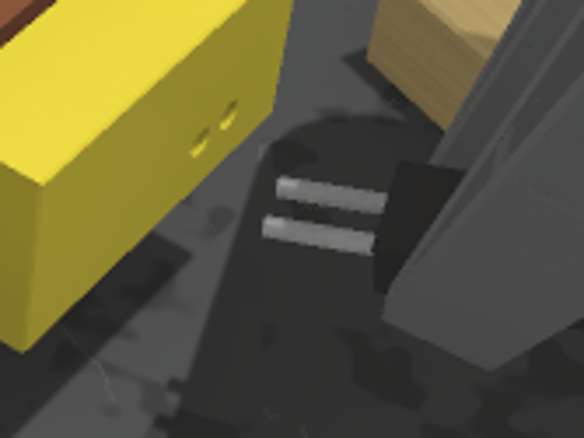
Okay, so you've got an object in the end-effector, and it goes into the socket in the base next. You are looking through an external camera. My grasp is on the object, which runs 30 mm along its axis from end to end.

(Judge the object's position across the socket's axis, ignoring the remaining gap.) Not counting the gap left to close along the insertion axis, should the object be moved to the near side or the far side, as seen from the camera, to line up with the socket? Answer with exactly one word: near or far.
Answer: far

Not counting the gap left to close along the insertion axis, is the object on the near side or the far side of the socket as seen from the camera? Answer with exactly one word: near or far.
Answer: near

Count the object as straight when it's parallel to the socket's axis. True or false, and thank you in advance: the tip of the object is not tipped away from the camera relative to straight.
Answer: True

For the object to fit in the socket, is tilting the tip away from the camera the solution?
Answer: Yes

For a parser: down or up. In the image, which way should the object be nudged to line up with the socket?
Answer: up

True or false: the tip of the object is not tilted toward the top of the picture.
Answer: True
